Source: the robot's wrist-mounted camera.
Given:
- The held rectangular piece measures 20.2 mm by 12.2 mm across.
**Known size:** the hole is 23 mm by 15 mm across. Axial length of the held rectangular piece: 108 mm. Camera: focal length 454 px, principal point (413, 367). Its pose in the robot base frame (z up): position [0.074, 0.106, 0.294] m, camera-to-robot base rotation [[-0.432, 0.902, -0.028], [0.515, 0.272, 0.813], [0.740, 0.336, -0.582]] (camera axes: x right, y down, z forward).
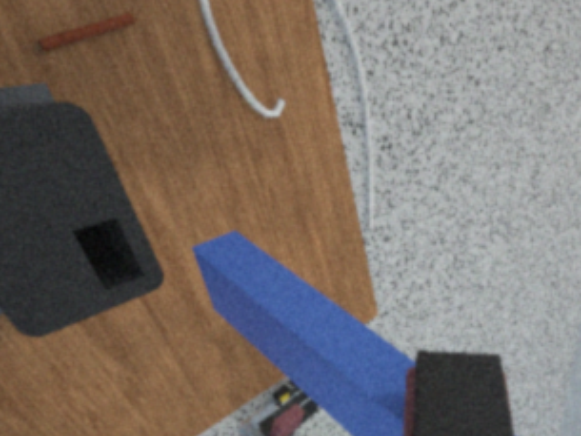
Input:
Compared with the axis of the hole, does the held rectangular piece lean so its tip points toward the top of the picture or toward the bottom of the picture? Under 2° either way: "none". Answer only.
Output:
Up
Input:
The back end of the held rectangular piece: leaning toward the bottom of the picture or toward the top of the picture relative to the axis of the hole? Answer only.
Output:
Down
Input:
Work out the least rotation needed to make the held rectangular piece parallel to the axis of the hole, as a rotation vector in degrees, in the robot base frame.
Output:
[8, -10, 0]
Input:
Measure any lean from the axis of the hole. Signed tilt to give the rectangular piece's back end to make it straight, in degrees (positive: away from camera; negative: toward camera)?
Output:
-8°
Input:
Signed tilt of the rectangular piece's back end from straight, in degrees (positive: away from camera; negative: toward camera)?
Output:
+8°
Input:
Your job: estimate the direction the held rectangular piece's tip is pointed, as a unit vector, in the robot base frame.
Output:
[-0.18, -0.14, -0.97]
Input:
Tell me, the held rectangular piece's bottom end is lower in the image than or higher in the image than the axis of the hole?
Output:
Higher
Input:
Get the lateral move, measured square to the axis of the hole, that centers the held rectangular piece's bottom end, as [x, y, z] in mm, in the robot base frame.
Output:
[10.9, 0.4, 0.0]
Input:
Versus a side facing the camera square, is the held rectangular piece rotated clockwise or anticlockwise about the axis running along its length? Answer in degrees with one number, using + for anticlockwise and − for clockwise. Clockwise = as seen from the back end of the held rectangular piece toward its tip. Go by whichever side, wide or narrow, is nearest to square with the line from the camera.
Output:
-28
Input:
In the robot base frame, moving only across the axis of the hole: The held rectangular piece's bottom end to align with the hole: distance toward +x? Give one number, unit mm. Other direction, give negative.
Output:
+10.9
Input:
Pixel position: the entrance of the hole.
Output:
(110, 254)
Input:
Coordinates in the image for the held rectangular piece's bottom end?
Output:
(224, 271)
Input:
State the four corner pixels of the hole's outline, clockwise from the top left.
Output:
(71, 231), (116, 217), (144, 275), (105, 290)
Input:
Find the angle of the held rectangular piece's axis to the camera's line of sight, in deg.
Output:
38
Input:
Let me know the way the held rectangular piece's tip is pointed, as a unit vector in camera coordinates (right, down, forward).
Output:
[-0.71, -0.53, 0.46]
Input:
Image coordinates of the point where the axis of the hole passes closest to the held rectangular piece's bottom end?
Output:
(208, 307)
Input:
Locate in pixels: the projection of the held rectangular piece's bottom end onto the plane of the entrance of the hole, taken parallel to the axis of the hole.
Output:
(122, 228)
